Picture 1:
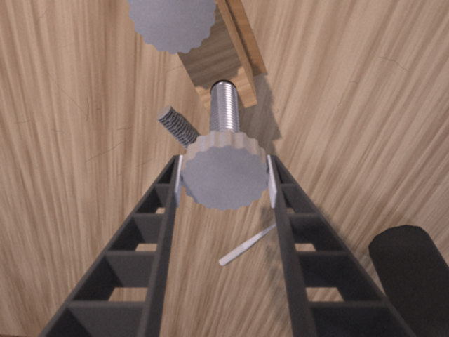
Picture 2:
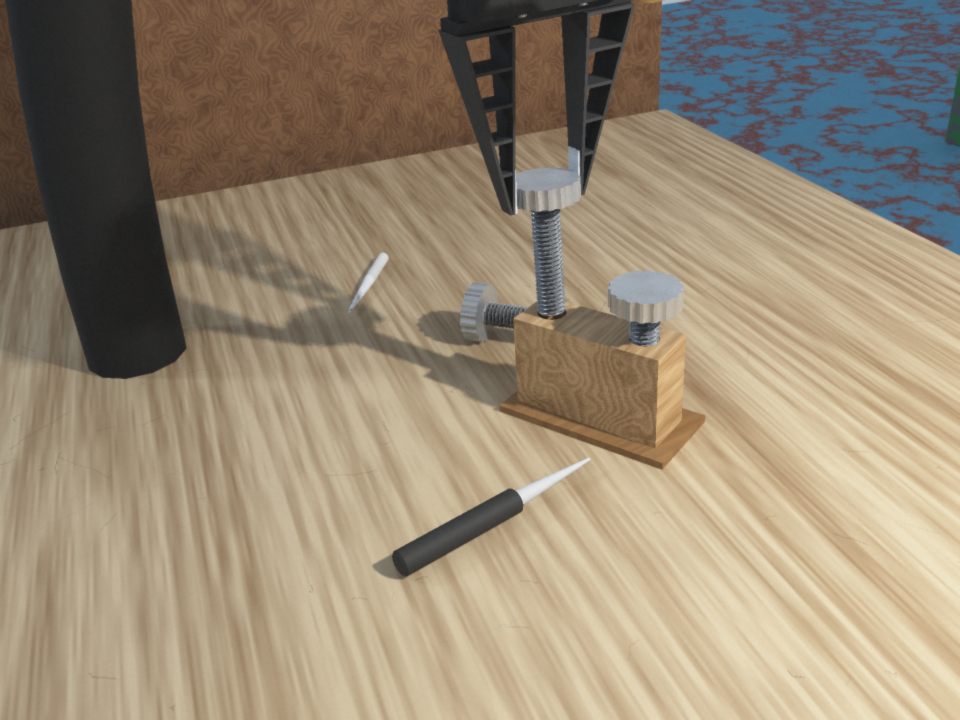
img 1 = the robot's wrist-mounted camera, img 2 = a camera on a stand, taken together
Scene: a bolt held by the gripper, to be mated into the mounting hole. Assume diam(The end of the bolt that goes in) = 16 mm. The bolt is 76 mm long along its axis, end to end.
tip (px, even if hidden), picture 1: x=224, y=93
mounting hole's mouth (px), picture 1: x=223, y=92
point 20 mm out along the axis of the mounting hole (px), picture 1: x=223, y=108
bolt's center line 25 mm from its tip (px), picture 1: x=224, y=116
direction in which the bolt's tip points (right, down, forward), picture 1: [0.00, -0.66, 0.76]
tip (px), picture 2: x=551, y=310
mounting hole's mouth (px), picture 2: x=551, y=312
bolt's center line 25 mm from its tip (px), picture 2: x=549, y=269
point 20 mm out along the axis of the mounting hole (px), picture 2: x=550, y=280
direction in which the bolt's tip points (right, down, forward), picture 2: [0.10, 0.88, 0.47]
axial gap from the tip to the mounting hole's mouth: 2 mm
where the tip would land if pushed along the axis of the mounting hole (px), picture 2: x=551, y=312
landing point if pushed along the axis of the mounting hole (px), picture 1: x=224, y=92

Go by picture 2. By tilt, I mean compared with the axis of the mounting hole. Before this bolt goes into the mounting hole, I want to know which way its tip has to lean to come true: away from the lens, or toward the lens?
Away from the lens

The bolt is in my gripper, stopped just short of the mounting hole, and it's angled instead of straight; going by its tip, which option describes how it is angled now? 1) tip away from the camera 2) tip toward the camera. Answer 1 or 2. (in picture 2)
2

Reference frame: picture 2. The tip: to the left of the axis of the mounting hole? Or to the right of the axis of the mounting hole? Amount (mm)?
0 mm
